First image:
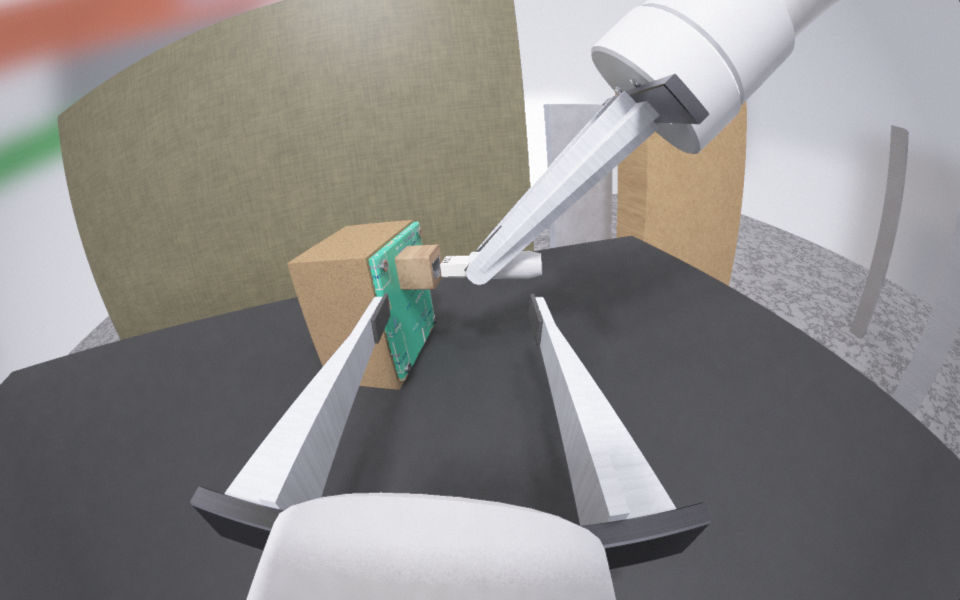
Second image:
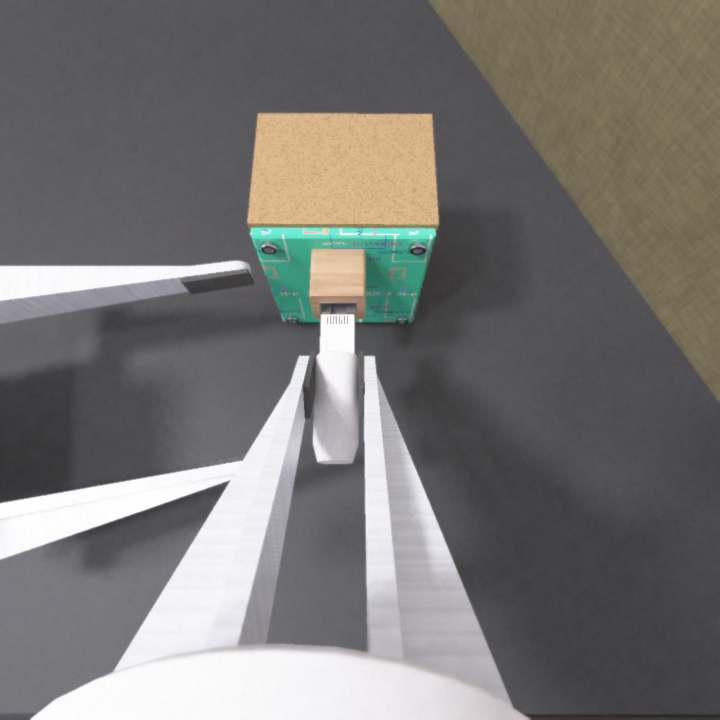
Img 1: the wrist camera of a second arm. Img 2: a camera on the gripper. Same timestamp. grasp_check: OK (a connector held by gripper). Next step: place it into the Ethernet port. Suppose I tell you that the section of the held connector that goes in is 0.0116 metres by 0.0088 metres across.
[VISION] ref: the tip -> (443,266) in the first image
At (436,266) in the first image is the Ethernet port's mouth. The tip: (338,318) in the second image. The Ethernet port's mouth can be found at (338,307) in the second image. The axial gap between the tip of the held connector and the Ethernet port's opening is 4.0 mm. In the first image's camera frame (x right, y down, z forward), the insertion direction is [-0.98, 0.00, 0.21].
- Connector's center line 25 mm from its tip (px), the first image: (490,265)
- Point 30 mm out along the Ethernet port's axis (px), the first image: (491,265)
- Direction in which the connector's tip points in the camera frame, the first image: [-0.98, 0.00, 0.21]
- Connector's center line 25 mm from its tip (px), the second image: (336,384)
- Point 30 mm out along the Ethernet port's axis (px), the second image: (336,387)
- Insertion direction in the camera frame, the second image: [0.00, -0.94, 0.33]
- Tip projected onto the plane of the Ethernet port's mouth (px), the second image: (338,307)
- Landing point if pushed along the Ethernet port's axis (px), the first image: (436,266)

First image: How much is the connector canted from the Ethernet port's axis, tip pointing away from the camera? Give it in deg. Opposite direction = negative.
0
